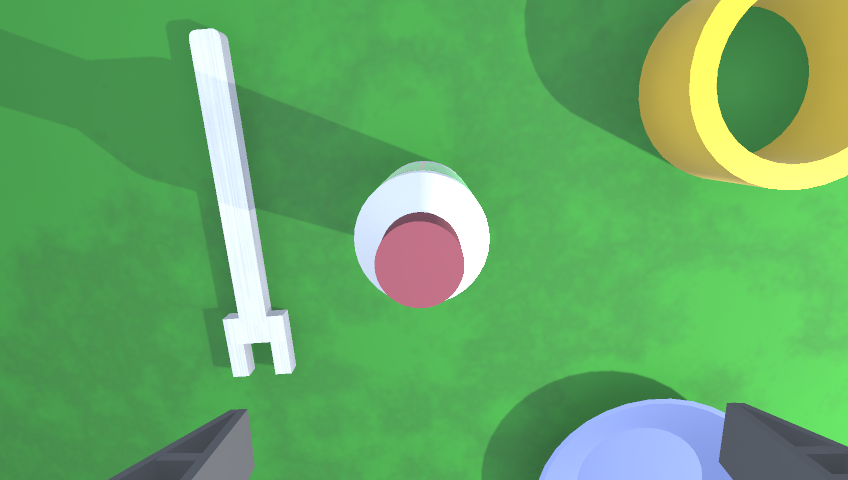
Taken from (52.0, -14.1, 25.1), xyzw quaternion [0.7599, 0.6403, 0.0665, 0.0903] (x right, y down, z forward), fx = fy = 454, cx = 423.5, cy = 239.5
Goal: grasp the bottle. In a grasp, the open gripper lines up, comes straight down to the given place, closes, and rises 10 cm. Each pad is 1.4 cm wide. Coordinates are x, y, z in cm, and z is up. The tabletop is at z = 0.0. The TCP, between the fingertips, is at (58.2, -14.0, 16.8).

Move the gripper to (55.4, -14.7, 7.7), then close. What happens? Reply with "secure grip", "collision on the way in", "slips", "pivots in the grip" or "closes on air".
secure grip

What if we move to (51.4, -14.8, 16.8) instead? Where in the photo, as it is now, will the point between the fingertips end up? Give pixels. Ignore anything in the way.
(382, 107)

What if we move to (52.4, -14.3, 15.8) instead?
(423, 156)

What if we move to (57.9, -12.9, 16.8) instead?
(535, 415)

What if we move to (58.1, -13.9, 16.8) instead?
(489, 431)

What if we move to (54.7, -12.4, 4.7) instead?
(477, 190)

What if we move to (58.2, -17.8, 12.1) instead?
(345, 356)

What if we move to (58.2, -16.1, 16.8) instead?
(387, 449)

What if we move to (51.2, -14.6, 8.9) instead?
(412, 116)
